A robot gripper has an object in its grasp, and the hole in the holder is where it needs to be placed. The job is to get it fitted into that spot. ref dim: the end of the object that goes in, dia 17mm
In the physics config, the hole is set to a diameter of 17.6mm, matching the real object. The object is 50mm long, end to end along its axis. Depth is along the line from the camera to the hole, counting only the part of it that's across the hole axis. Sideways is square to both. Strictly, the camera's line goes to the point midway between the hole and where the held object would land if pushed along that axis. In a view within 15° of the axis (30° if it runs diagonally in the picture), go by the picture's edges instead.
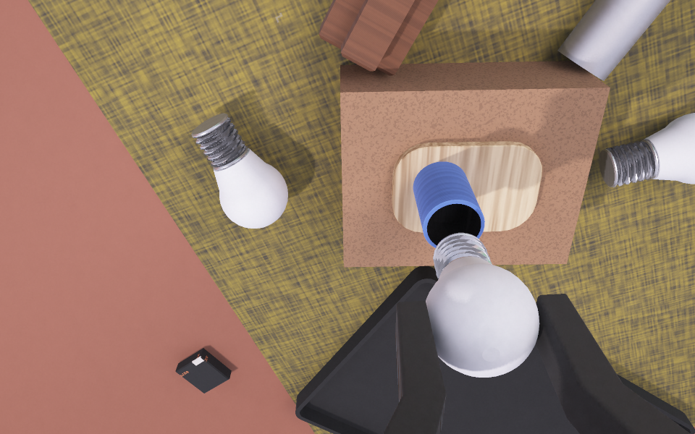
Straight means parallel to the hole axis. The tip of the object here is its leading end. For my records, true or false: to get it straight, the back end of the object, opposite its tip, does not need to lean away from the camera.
False
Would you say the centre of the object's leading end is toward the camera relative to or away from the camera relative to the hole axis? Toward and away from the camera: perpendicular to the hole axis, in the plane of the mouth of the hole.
Away
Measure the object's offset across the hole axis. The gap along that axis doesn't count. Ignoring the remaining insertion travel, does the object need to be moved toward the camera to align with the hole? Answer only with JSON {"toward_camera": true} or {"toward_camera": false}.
{"toward_camera": true}
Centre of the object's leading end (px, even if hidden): [459, 255]
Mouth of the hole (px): [454, 227]
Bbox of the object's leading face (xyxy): [435, 233, 483, 276]
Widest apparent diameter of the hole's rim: 55 px
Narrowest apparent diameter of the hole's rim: 44 px
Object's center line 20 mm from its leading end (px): [469, 287]
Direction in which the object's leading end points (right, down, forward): [0.05, -0.40, 0.91]
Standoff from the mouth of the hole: 7.6 mm
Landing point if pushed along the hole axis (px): [455, 241]
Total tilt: 8.1°
